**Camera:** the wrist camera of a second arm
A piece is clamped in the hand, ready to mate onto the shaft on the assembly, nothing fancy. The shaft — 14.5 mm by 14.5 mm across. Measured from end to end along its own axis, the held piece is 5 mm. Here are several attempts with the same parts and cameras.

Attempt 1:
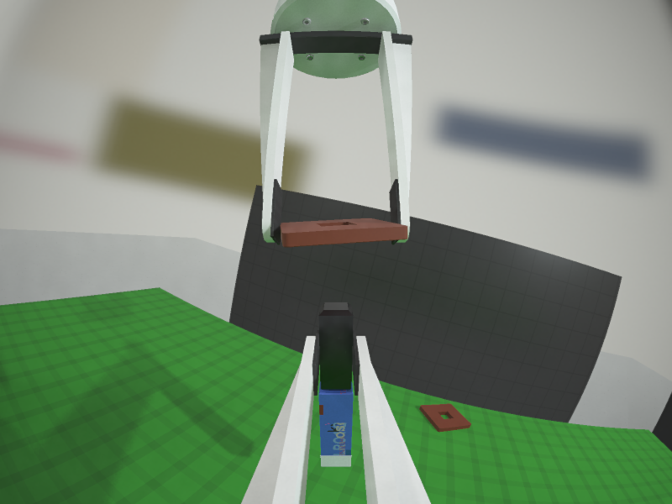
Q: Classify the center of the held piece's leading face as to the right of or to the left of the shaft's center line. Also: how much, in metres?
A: 0.000 m

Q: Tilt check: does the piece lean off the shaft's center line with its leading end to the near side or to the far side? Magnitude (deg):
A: 3° to the far side

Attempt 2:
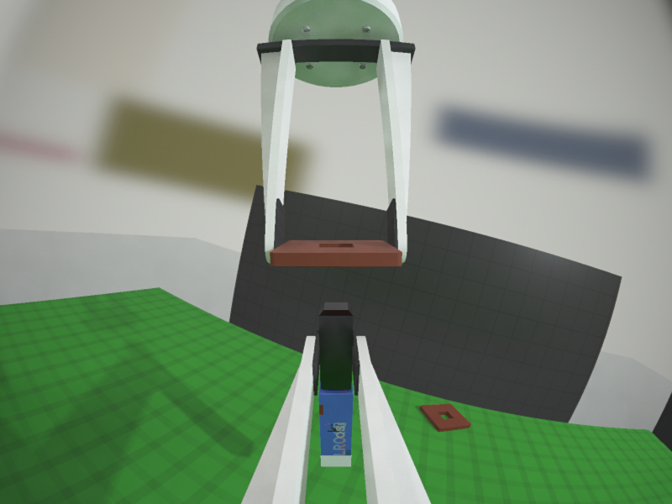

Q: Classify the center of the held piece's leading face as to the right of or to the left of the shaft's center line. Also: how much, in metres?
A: 0.000 m

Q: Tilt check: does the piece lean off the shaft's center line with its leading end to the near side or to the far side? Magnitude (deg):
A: 0°

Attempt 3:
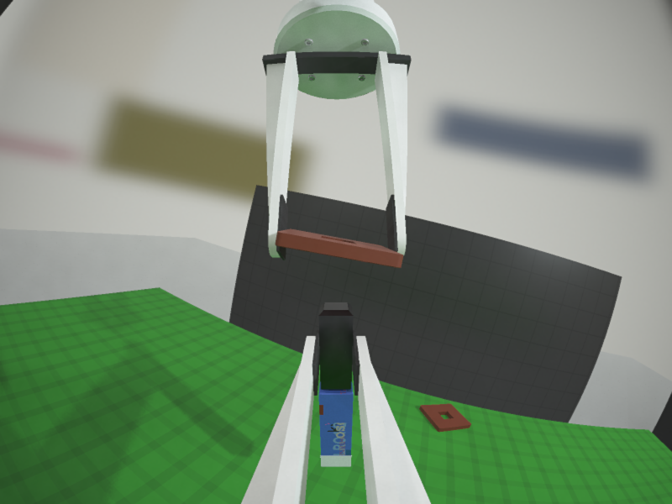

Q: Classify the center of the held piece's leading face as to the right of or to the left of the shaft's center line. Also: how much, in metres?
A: 0.000 m

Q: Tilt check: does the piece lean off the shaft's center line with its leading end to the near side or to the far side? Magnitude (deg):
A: 2° to the near side

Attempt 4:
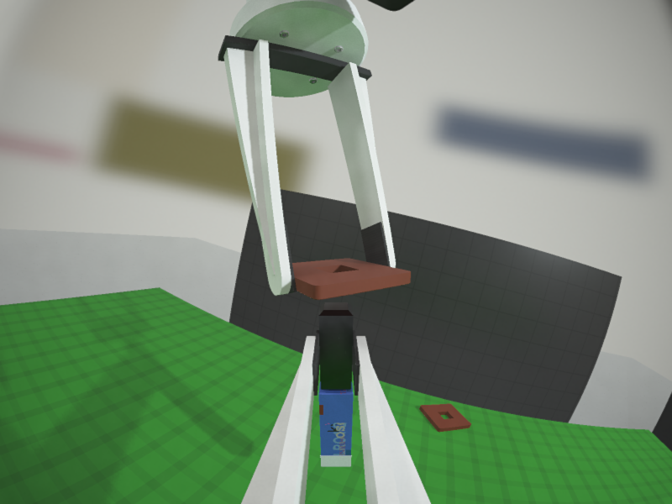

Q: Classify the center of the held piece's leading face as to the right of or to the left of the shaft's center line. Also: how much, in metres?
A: 0.000 m

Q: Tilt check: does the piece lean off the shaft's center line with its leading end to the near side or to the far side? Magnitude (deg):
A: 0°

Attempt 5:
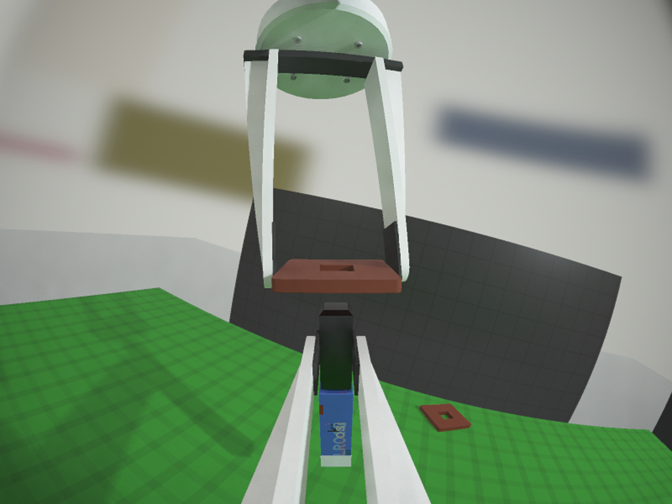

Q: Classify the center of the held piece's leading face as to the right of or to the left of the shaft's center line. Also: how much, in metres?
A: 0.000 m

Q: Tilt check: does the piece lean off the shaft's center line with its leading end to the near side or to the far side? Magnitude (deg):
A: 0°

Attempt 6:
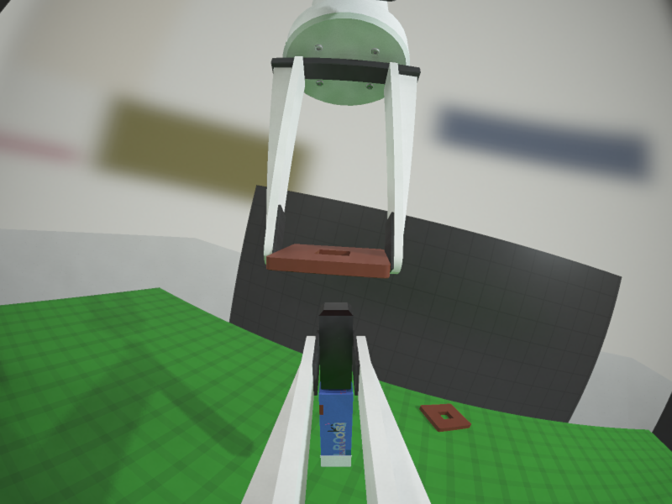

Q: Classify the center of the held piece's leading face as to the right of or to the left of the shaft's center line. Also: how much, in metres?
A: 0.001 m left

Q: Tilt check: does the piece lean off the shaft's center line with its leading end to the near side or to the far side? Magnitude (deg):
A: 0°

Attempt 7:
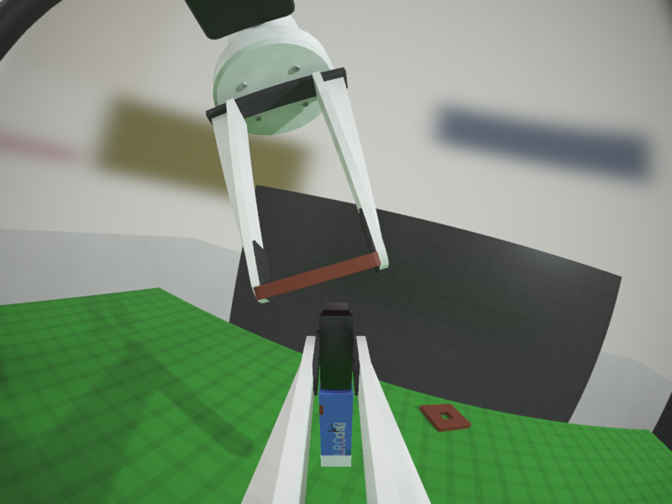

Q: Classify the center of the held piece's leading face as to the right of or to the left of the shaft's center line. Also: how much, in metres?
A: 0.006 m left

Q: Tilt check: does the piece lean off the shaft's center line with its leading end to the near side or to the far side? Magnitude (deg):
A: 10° to the near side

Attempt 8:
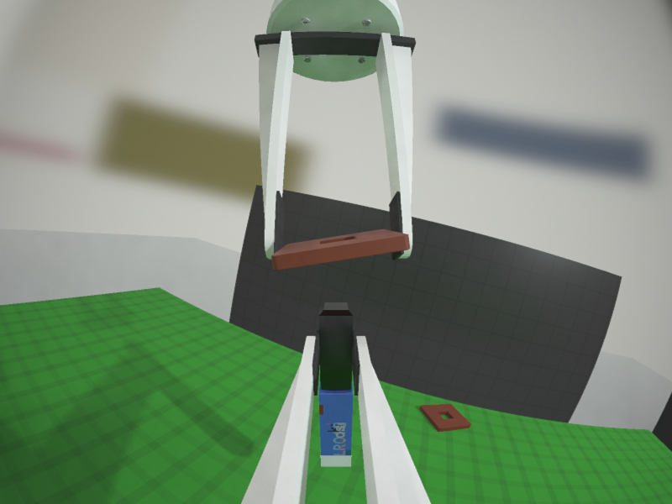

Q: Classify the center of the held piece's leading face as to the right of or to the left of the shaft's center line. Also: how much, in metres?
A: 0.001 m right

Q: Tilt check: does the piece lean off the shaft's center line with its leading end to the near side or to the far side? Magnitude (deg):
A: 0°
